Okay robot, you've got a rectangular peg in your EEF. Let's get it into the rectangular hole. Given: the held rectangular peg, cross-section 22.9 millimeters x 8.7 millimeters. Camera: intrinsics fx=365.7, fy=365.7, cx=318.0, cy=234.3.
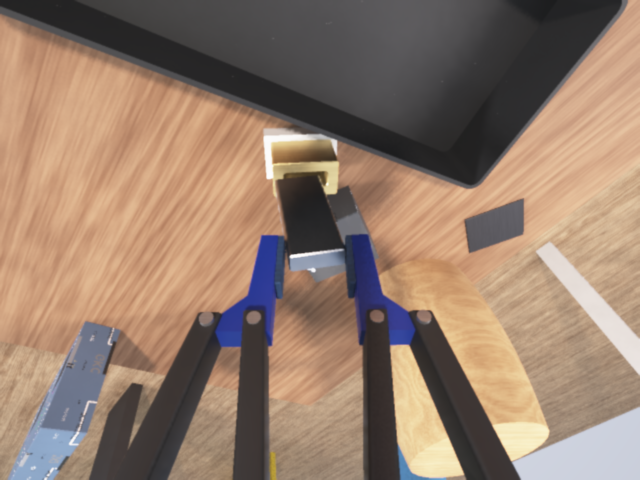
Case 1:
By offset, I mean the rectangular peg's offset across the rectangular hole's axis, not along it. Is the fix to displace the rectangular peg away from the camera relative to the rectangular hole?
Yes
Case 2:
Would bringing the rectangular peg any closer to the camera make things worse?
Yes
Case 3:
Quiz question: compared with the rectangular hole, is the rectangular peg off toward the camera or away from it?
Toward it
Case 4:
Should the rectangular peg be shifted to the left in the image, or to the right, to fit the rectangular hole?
It should be shifted to the right.
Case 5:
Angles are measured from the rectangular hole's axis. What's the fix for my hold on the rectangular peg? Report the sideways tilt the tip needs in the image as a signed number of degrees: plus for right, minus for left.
3°
